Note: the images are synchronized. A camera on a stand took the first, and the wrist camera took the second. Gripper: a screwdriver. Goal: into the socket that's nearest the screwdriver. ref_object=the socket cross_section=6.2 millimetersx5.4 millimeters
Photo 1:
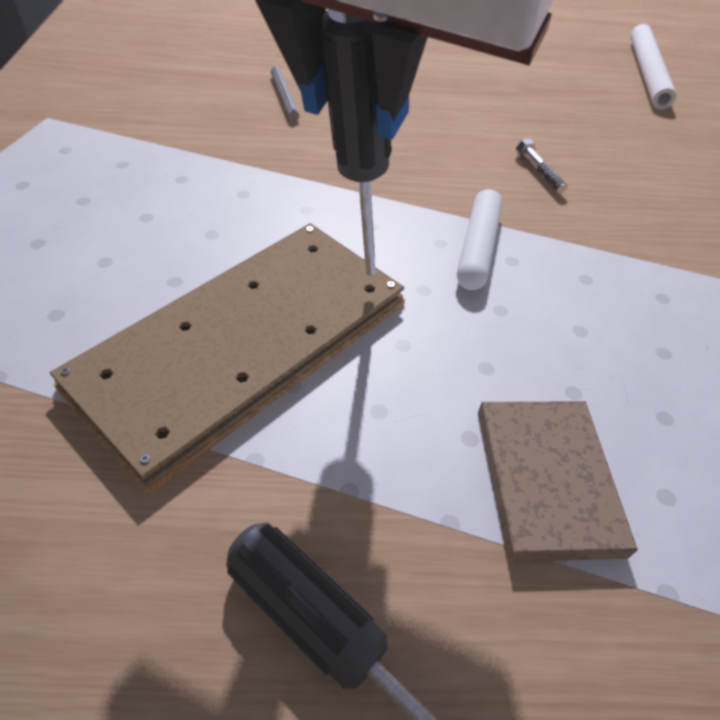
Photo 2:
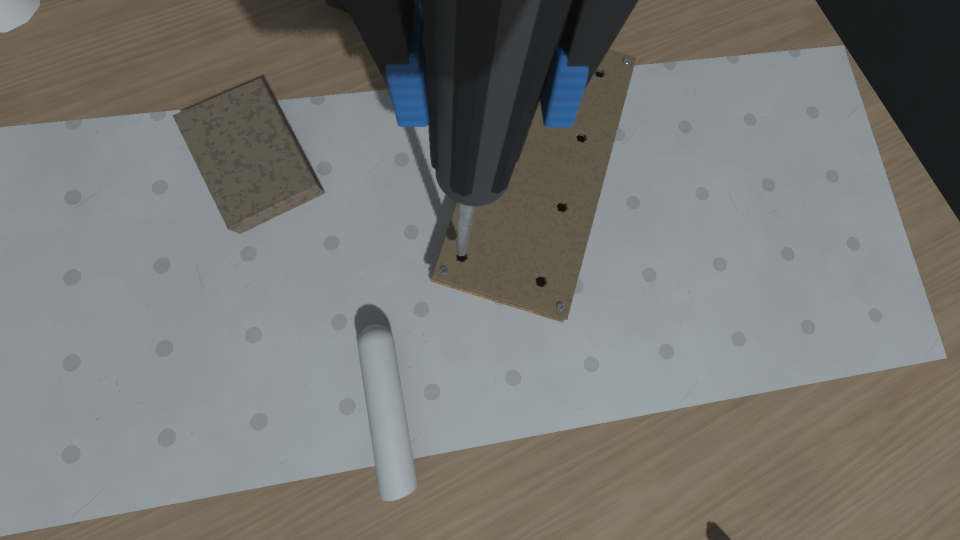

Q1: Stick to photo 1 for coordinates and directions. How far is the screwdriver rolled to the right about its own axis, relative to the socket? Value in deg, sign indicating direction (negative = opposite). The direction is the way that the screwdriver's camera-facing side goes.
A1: +18
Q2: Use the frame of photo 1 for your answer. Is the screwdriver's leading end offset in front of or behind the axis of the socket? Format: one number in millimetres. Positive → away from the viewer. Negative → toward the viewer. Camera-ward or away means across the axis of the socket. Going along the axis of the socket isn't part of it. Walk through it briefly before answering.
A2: Lower end at (371, 272), socket at (369, 288)
Gap along the axis ≈ 11.4 mm
Pushed straight in, it lands at (369, 288)
Its miss has a component of 0.1 px away from the viewer
Scale that way ≈ 1.28 px/mm
Offset = 0.1 / 1.28 = 0.1 mm
Answer: +0.1
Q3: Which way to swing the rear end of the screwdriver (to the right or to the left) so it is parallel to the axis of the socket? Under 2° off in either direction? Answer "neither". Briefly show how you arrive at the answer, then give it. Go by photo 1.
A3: Lower end at (371, 272)
50 mm back along its center line: (365, 198)
If it were straight, that would be at (378, 191)
The difference has a component of 12.1 px to the left
At about 2.18 px/mm, that's 12.1 / 2.18 = 5.6 mm
Its rear end leans asin(5.6 / 50) = 6° that way, so its lower end points to the right
Answer: right
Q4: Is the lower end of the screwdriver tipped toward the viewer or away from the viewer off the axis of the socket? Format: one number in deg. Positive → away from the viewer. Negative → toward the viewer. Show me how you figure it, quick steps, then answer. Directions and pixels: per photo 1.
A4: If it were straight, the screwdriver would be seen about 48° from end-on
It's seen about 42° from end-on
Its rear end leans 48 - 42 = 6° toward the viewer, so its lower end points away from the viewer
Answer: +6
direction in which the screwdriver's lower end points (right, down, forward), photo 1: [0.06, 0.55, 0.83]
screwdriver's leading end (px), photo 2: (461, 251)
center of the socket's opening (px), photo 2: (461, 256)
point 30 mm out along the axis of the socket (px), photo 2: (460, 242)
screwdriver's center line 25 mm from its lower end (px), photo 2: (464, 231)
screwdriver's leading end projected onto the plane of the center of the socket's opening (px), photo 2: (461, 256)
